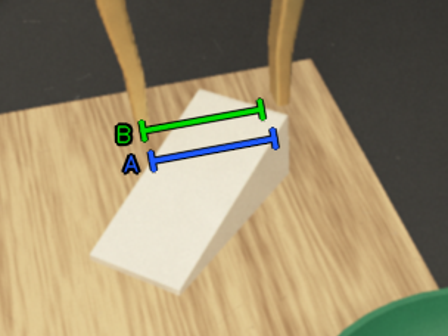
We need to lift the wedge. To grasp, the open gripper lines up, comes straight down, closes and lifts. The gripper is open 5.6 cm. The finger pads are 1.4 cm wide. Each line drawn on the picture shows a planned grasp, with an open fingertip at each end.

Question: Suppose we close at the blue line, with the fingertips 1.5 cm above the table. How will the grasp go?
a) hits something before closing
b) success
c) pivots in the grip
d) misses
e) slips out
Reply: a
